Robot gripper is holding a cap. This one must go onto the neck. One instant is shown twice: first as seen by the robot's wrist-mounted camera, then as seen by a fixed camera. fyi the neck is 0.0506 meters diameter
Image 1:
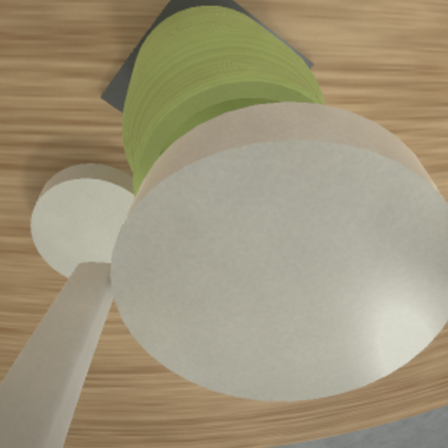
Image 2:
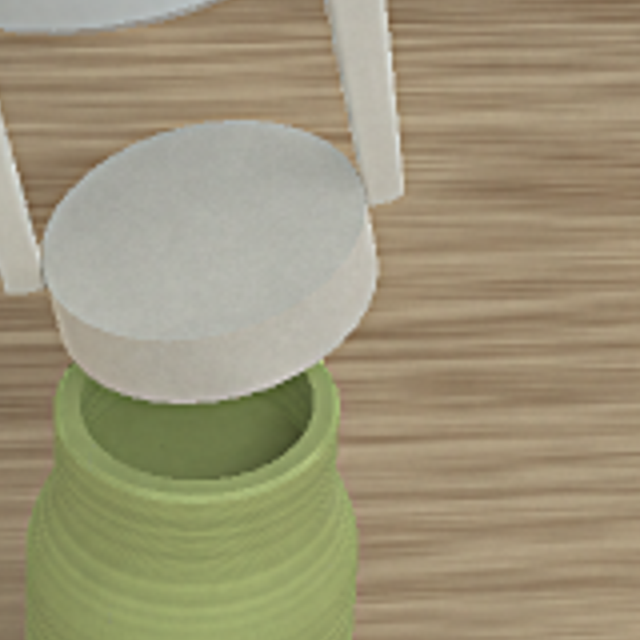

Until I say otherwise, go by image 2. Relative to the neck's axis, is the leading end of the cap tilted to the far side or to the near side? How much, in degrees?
Far side, 3.0 degrees
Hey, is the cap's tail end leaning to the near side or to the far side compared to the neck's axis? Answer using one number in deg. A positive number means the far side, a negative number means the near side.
-3.0
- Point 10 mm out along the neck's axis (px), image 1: (254, 208)
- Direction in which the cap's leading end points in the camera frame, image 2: [0.11, 0.83, 0.55]
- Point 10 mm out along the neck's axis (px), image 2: (199, 356)
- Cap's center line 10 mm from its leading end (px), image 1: (289, 284)
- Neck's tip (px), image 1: (246, 185)
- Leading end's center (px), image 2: (218, 288)
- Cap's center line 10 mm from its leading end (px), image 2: (208, 245)
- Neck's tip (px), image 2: (197, 400)
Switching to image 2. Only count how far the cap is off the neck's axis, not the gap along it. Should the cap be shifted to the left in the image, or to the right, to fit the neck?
It should be shifted to the left.
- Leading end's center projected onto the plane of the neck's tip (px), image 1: (259, 184)
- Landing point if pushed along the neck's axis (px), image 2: (214, 398)
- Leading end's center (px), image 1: (287, 247)
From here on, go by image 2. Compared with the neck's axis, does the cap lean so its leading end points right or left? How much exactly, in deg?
Right, 11.7 degrees
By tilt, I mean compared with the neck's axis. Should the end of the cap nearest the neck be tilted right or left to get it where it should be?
left
